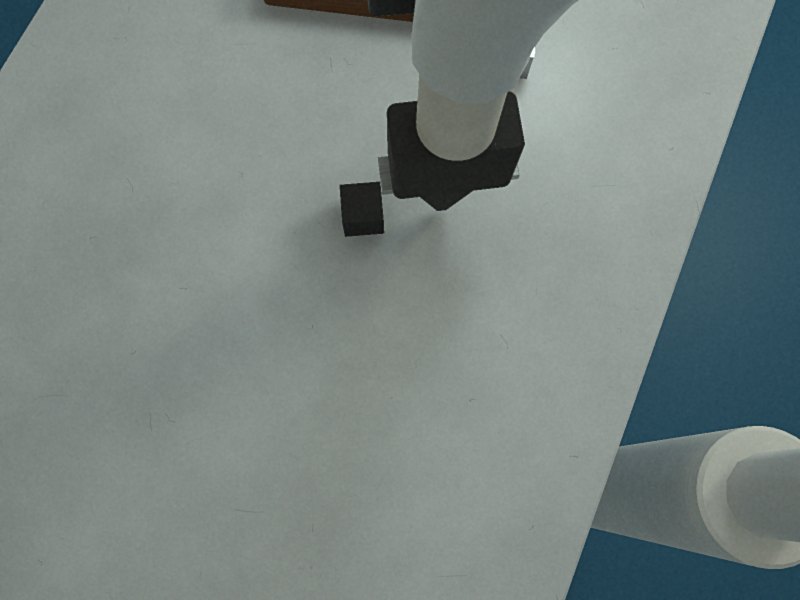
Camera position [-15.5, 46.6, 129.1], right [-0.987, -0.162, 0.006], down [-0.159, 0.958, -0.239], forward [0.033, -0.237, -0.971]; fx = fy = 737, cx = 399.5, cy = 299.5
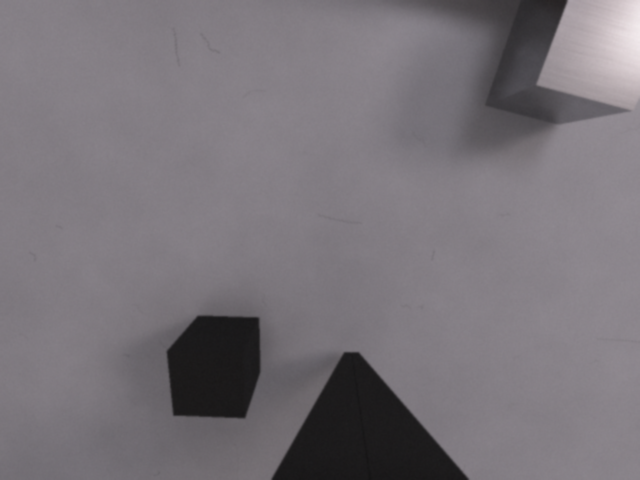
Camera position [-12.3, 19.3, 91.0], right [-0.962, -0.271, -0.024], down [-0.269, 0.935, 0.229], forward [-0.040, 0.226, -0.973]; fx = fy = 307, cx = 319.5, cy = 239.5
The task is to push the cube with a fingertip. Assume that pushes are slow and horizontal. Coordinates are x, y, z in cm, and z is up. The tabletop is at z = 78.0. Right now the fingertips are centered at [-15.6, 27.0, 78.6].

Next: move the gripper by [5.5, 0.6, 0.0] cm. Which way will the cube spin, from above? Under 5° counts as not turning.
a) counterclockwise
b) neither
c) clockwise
a

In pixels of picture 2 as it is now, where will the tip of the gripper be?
[230, 335]

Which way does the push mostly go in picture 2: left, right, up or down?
left

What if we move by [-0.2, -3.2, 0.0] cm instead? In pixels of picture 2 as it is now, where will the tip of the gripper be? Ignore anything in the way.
[376, 293]

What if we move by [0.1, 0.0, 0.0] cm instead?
[348, 355]

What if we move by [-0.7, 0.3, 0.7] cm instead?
[365, 376]
